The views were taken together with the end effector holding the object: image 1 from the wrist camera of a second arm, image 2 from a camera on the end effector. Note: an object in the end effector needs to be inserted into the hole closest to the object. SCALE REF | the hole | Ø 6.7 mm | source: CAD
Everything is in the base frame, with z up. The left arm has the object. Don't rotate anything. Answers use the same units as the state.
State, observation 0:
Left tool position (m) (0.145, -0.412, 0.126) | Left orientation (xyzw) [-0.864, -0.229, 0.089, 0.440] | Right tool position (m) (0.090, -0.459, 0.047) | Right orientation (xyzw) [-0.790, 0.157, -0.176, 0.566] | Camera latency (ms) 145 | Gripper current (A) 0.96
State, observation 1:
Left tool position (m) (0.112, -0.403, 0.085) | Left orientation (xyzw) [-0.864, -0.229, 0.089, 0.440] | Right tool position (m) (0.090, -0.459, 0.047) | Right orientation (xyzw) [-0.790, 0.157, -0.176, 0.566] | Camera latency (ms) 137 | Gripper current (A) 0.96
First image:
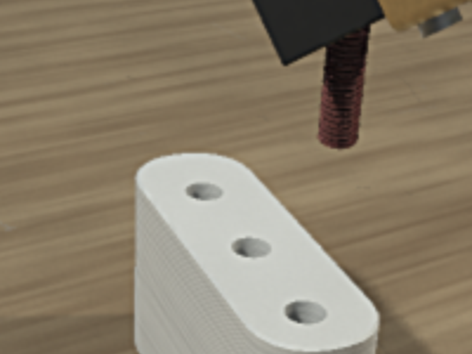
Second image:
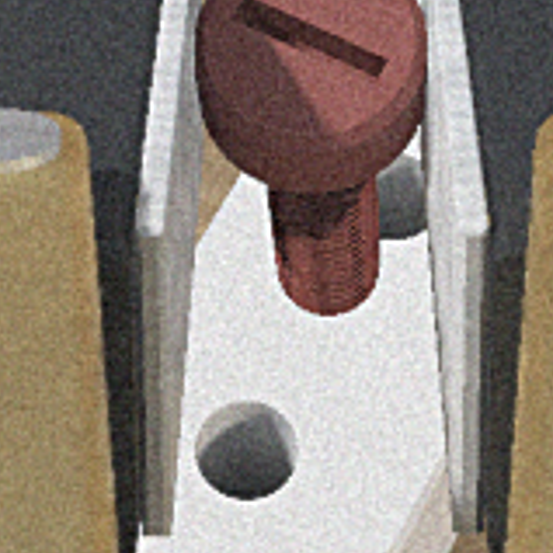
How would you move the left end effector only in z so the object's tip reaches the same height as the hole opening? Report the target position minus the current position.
(0.000, 0.000, -0.028)
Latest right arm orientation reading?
[-0.790, 0.157, -0.176, 0.566]
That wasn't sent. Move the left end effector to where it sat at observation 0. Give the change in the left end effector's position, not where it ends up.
(0.033, -0.009, 0.041)
